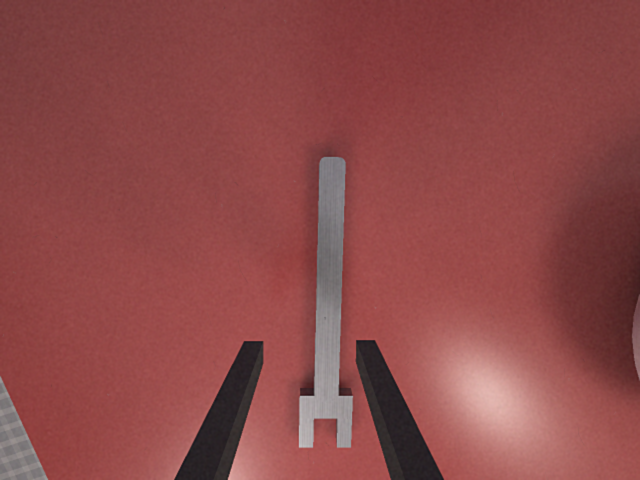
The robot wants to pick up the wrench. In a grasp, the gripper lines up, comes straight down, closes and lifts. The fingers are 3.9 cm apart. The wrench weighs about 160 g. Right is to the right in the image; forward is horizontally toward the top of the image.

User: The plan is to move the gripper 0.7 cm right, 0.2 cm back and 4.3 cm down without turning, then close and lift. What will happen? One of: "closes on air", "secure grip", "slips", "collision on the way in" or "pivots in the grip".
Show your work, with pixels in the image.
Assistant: Open fingertips: [287, 319] and [356, 319]
Their height above the table: 0.5 cm
Way in: clear.
The fingers overlap it by 0.3 cm from their tips.
Width at the pads: 1.3 cm
Once gripped, the pads press on it head-on.
Weight: about 160 g
Center of mass: [327, 320], 0.1 cm horizontally from the middle of where it's gripped
The pads can hold that.
Answer: secure grip
